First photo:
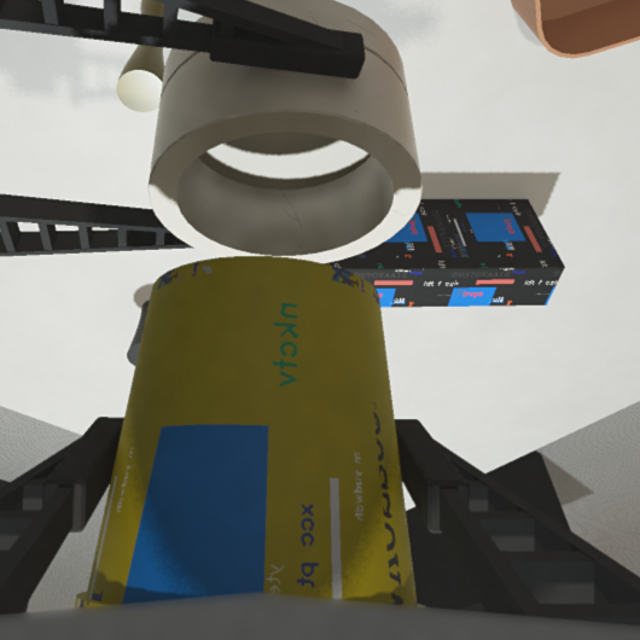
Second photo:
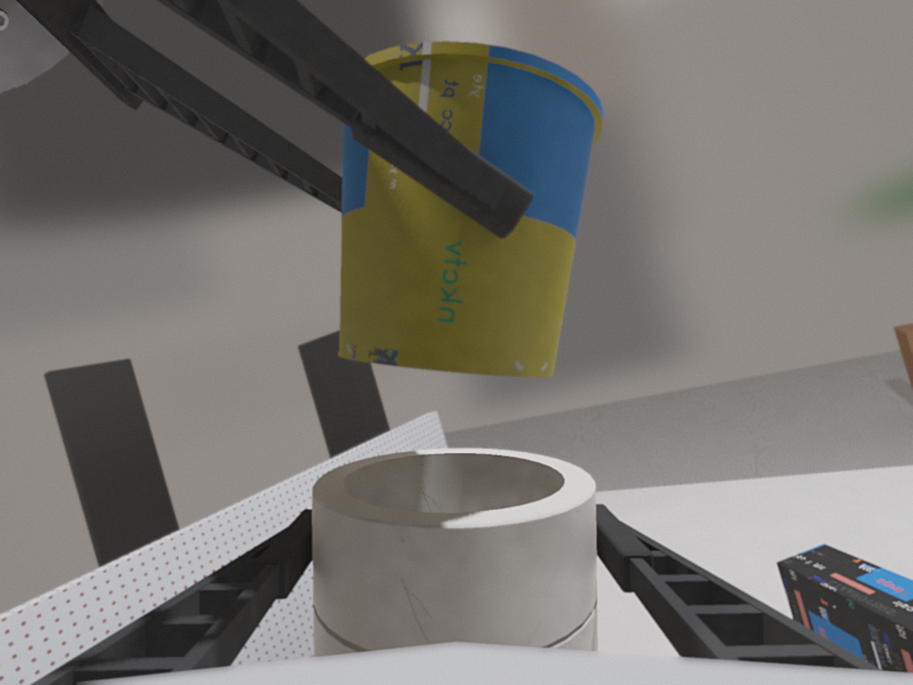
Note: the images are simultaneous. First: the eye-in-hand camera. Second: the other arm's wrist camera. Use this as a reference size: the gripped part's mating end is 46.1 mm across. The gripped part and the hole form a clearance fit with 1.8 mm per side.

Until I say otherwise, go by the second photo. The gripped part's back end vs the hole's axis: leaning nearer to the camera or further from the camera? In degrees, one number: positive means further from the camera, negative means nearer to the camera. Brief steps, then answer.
If it were straight, the gripped part would be seen about 88° from end-on
It's seen about 87° from end-on
Its back end leans 88 - 87 = 1° nearer to the camera, so its leading end points further from the camera
=> -1
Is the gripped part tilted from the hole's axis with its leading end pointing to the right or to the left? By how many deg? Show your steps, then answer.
Leading end at (446, 364)
50 mm back along its center line: (467, 136)
If it were straight, that would be at (443, 137)
The difference has a component of 24.4 px to the right
At about 4.56 px/mm, that's 24.4 / 4.56 = 5.4 mm
Its back end leans asin(5.4 / 50) = 6° that way, so its leading end points to the left
=> Left, 6°
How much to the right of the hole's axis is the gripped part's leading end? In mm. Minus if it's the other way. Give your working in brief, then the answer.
Leading end at (446, 364), hole at (453, 476)
Gap along the axis ≈ 25.6 mm
Pushed straight in, it lands at (448, 481)
Its miss has a component of 5.7 px to the left
Scale that way ≈ 4.48 px/mm
Offset = 5.7 / 4.48 = 1.3 mm
=> -1.3
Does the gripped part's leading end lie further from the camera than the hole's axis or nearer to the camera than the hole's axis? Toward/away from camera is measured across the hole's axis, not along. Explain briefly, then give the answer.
The second photo: leading end at (446, 364), hole at (453, 476)
The first photo: leading end at (265, 300), hole at (284, 202)
Let g be the gap along the axis, d the offset away from the second photo's camera, and s the offset to the right in the second photo
s ≈ -1.3 mm
In the second photo it looks 23.7 mm out along the axis: 0.97 g + 0.25 d = 23.7
In the first photo it looks -4.1 mm across the axis (right is positive): 0.98 d - 0.18 s = -4.1
Solving: g = 25.6 mm, d = -4.4 mm
=> Nearer
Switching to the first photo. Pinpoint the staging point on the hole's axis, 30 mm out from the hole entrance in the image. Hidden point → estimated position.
(286, 324)
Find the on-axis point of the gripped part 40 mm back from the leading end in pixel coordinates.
(255, 519)
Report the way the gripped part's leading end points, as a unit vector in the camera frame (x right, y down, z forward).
[0.03, -0.88, 0.47]
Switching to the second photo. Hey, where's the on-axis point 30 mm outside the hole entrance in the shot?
(451, 344)
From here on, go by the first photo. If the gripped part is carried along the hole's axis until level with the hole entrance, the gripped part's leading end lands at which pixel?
(266, 197)
